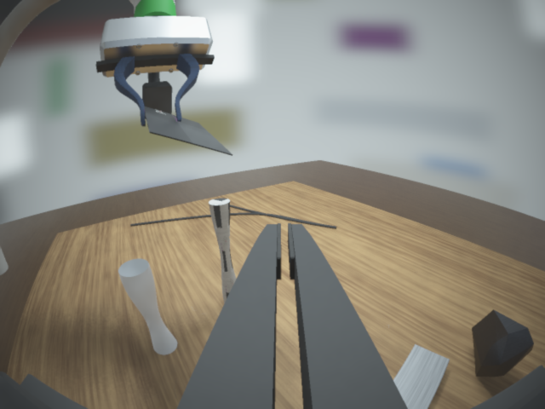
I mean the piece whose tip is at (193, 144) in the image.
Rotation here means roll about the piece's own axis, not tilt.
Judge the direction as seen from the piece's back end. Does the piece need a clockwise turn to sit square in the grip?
yes
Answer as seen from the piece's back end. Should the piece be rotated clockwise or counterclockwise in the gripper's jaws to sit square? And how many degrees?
22.1° clockwise
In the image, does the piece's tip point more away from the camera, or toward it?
toward
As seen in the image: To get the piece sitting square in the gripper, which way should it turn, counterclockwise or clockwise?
counterclockwise
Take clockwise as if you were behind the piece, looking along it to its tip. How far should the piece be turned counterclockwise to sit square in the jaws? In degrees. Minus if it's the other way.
-22.1
